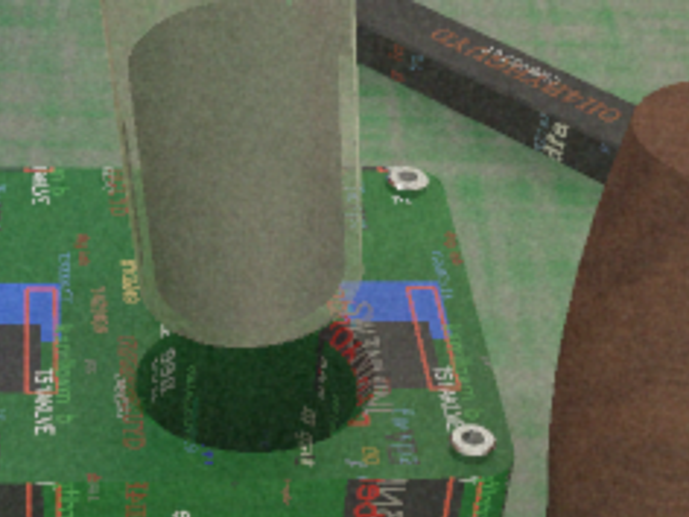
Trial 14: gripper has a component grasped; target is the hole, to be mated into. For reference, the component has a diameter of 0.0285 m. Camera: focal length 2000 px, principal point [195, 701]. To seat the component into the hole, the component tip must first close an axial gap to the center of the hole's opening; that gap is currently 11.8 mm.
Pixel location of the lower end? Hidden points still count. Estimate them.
[250, 279]
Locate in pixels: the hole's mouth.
[247, 371]
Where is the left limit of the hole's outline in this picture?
[135, 363]
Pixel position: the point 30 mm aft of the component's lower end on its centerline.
[233, 72]
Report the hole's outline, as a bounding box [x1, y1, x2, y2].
[135, 305, 359, 441]
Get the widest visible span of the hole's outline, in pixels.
225 px
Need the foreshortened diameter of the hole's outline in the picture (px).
136 px
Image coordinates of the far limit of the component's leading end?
[254, 217]
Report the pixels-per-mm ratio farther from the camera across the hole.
4.7
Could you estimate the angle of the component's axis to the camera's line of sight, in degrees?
52°
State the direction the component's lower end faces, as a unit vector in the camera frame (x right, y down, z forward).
[0.09, 0.64, 0.77]
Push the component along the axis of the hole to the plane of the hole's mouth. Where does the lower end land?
[245, 355]
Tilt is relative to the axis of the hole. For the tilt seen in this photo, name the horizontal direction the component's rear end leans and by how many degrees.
Left, 7°
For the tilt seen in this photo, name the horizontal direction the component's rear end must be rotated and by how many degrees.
Right, 7°
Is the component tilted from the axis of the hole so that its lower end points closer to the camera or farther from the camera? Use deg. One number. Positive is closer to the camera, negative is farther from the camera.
-4
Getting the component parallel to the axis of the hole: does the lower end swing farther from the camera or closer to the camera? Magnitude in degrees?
Closer, 4°
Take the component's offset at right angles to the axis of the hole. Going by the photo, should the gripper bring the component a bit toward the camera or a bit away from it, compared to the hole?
A bit toward the camera, 3.3 mm.
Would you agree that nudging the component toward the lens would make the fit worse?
No
